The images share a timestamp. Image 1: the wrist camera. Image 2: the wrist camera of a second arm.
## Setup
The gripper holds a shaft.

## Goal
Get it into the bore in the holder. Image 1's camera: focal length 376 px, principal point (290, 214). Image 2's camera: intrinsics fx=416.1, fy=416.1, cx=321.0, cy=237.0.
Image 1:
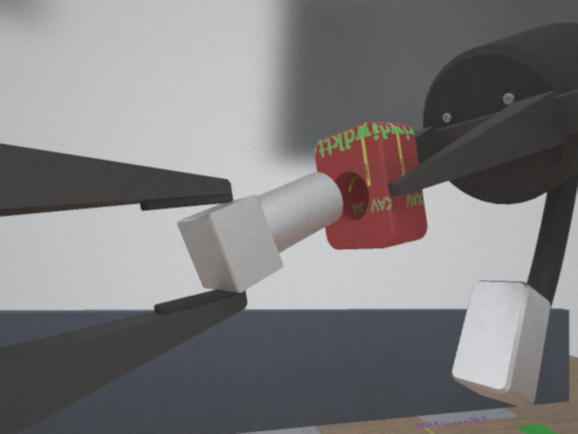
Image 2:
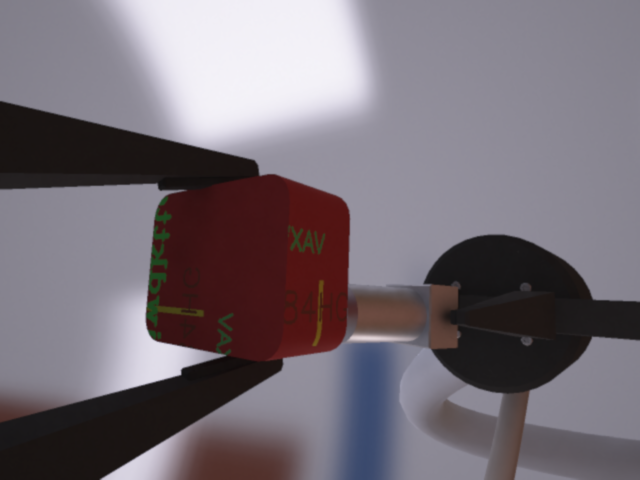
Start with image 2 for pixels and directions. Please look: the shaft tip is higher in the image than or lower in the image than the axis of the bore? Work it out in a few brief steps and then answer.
Tip at (332, 312), bore at (283, 270)
Gap along the axis ≈ 22.8 mm
Pushed straight in, it lands at (279, 314)
Its miss has a component of 44.2 px down in the image
Scale that way ≈ 3.97 px/mm
Offset = 44.2 / 3.97 = 11.1 mm
Answer: lower
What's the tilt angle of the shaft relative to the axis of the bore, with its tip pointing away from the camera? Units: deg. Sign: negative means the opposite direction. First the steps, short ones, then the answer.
Tip at (332, 312)
30 mm back along its center line: (401, 314)
If it were straight, that would be at (383, 311)
The difference has a component of 20.1 px towards the camera
At about 2.59 px/mm, that's 20.1 / 2.59 = 7.8 mm
Its rear end leans asin(7.8 / 30) = 15° that way, so its tip points away from the camera
Answer: 15
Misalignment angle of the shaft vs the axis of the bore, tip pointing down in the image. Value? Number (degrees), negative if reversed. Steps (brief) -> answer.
Tip at (332, 312)
30 mm back along its center line: (401, 314)
If it were straight, that would be at (383, 311)
The difference has a component of 1.6 px down in the image
At about 2.94 px/mm, that's 1.6 / 2.94 = 0.5 mm
Its rear end leans asin(0.5 / 30) = 1° that way, so its tip points up in the image
Answer: -1
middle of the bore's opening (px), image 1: (349, 196)
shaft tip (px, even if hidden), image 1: (325, 196)
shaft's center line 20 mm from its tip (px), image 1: (281, 217)
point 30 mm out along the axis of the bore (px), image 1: (289, 203)
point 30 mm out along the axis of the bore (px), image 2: (348, 276)
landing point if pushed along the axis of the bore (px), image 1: (371, 191)
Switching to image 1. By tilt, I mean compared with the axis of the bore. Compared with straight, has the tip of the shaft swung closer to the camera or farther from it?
farther
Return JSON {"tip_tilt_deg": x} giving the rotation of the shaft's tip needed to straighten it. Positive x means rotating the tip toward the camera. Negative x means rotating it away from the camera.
{"tip_tilt_deg": 2}
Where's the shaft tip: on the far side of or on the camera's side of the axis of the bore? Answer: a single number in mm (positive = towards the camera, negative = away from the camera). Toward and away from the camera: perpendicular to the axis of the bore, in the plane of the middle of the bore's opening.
11.1
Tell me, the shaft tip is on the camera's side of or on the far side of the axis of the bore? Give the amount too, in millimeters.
11.1 mm to the camera's side
